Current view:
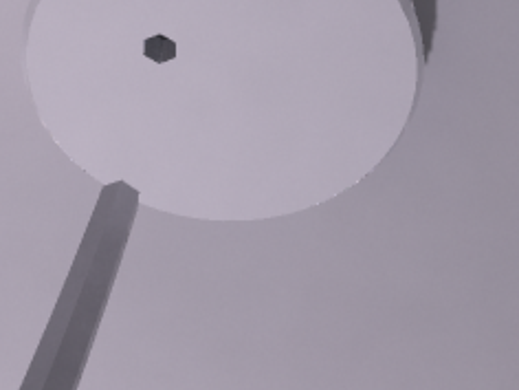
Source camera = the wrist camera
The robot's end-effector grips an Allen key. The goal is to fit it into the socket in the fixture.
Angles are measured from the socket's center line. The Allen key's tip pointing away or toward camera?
away
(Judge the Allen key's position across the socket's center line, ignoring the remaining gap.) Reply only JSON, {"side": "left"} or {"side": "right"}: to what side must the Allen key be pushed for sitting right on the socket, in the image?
{"side": "right"}
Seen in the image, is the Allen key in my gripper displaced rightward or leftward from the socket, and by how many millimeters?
Leftward, 1.2 mm
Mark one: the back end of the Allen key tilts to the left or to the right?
left
